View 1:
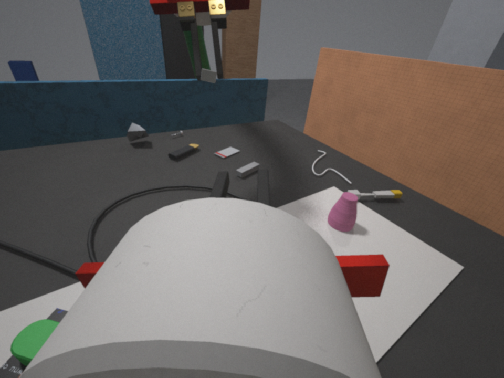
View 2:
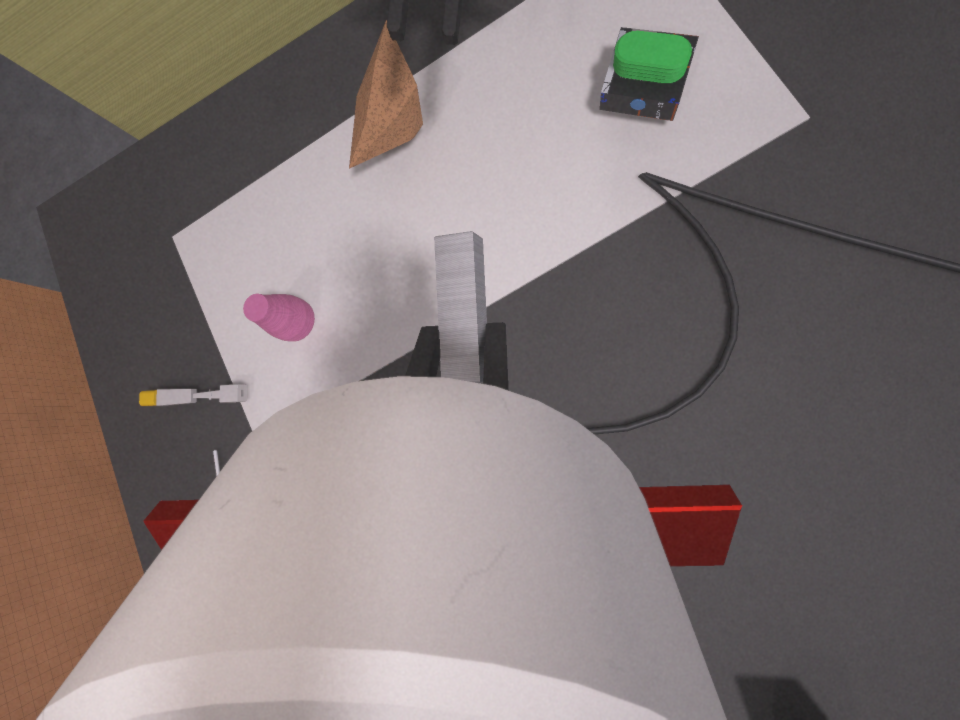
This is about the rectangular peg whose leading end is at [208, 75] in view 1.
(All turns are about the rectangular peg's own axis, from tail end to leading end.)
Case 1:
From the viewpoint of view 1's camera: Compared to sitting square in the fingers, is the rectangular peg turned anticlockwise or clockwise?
Clockwise

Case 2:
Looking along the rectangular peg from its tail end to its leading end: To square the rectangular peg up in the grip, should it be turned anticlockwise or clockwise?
Clockwise

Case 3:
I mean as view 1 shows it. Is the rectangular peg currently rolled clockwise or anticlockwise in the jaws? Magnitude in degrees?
Clockwise, 16 degrees
